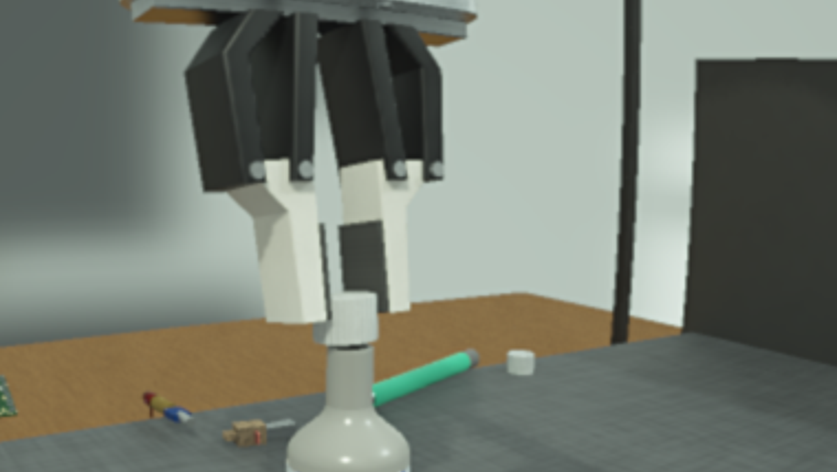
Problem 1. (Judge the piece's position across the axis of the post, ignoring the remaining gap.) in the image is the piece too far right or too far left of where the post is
too far left
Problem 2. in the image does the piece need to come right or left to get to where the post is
right
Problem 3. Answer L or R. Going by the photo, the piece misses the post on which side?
L
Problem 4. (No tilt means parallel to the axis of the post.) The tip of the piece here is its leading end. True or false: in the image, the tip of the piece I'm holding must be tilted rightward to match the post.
False
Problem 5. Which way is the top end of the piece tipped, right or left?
It's tipped left.
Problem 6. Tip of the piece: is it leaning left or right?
Right.
